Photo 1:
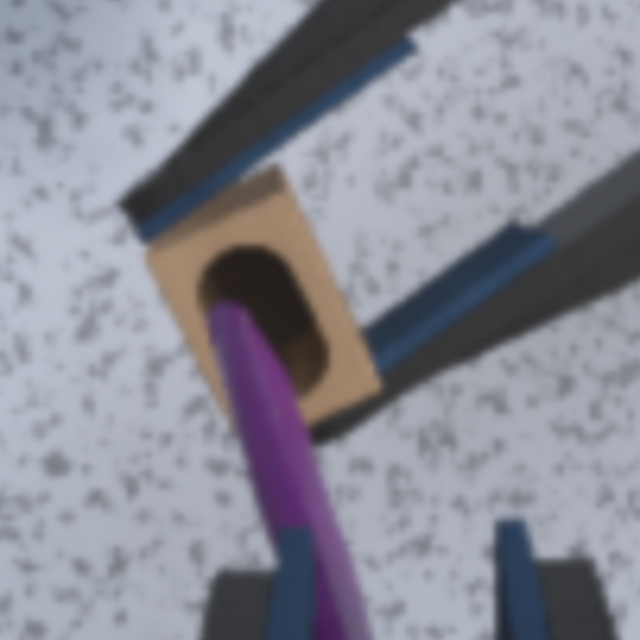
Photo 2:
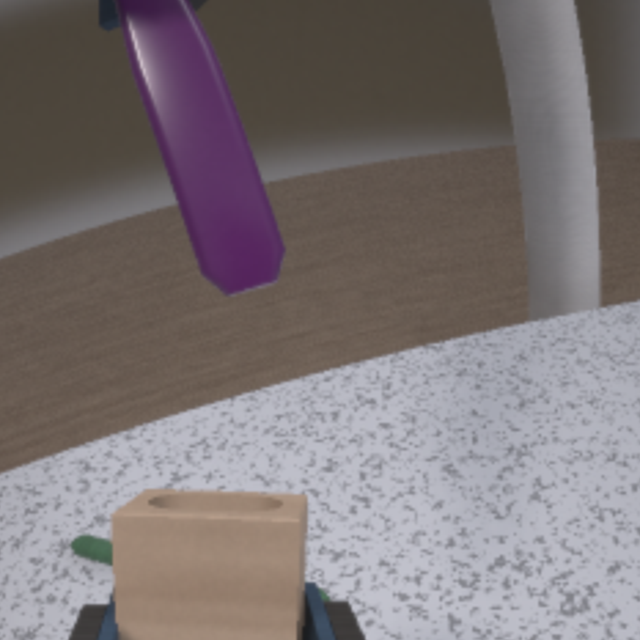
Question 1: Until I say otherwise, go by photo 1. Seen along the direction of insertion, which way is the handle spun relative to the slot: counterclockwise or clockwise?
It's spun counterclockwise.
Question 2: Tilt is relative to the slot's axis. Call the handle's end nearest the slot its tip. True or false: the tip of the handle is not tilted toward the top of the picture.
False
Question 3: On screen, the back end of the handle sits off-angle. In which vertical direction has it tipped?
Down
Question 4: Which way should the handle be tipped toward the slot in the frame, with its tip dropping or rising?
dropping
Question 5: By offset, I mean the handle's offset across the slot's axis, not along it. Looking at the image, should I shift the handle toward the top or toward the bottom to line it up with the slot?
Shift it toward the bottom of the image.
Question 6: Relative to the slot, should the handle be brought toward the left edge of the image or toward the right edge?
It should be brought toward the right edge.
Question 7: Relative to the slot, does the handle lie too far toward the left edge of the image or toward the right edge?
It lies too far toward the left edge.
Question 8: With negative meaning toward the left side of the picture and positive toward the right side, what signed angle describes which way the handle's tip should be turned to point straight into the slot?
+7.6°
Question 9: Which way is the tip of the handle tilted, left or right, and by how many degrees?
Left, 7.6 degrees
